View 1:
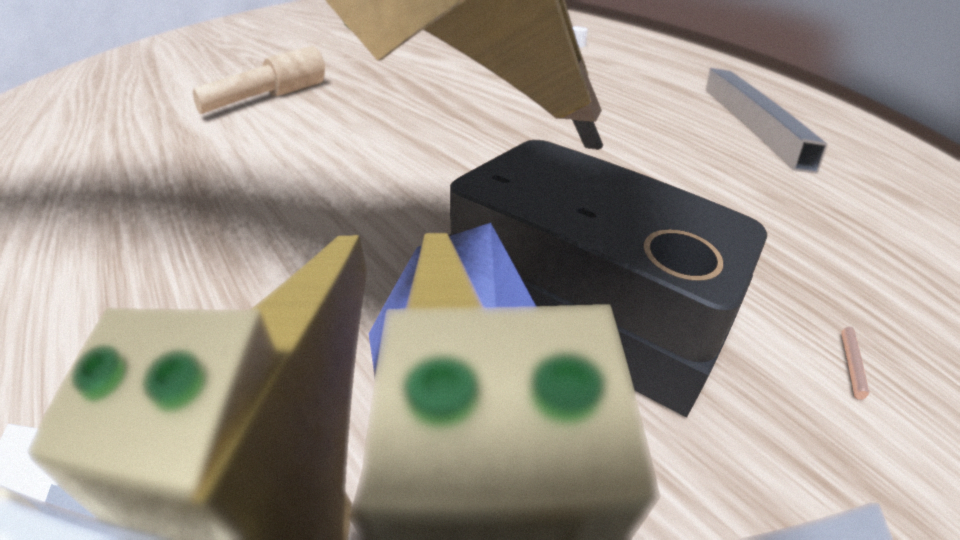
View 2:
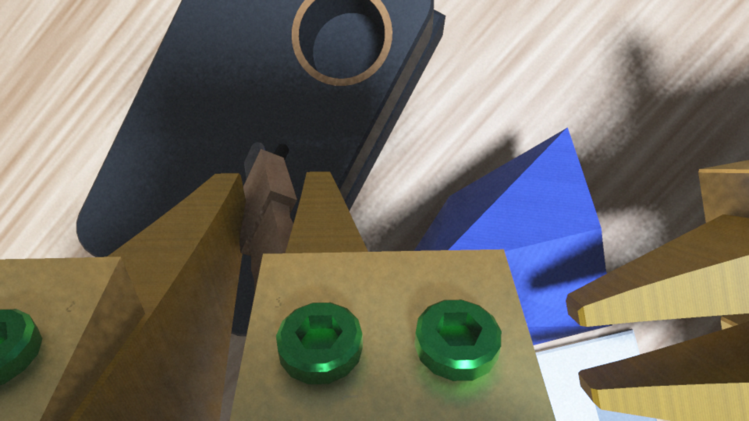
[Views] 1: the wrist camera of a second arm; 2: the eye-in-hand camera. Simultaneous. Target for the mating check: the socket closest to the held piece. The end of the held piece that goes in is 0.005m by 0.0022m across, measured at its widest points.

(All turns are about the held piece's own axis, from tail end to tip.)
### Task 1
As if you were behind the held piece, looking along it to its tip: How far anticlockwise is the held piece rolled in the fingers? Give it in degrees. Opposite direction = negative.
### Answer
-30
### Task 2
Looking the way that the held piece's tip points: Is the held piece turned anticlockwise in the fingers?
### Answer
no
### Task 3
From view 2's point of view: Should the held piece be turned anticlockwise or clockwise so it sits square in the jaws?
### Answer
anticlockwise
